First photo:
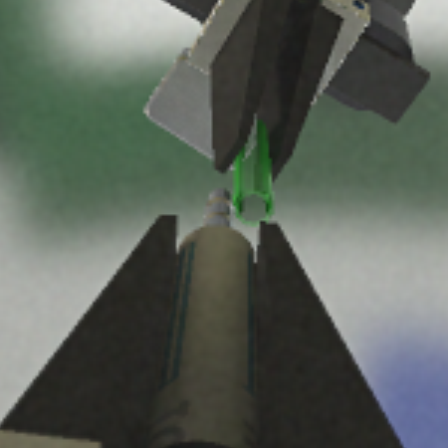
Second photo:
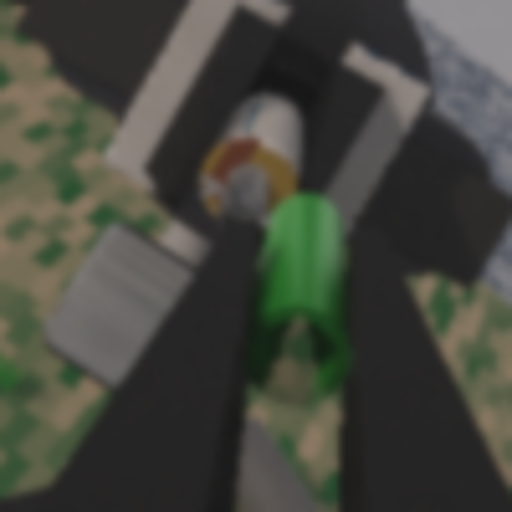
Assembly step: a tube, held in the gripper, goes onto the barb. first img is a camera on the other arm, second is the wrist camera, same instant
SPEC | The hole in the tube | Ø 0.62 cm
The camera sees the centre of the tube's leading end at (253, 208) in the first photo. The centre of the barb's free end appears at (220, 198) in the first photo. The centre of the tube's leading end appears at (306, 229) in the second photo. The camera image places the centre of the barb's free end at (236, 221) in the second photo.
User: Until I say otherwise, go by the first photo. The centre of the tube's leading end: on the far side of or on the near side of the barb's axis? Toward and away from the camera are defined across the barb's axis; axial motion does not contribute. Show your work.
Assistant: Leading end at (253, 208), barb at (220, 198)
Gap along the axis ≈ 7.4 mm
Pushed straight on, it lands at (254, 222)
Its miss has a component of 23.3 px to the far side
Scale that way ≈ 4.67 px/mm
Offset = 23.3 / 4.67 = 5.0 mm
Answer: far side
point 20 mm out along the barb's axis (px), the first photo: (222, 164)
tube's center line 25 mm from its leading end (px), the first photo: (252, 167)
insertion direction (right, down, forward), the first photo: [-0.04, 0.25, -0.97]
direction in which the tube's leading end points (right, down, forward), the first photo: [-0.04, 0.25, -0.97]
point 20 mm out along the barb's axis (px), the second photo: (225, 256)
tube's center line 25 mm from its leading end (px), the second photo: (302, 278)
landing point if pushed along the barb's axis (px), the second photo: (306, 217)
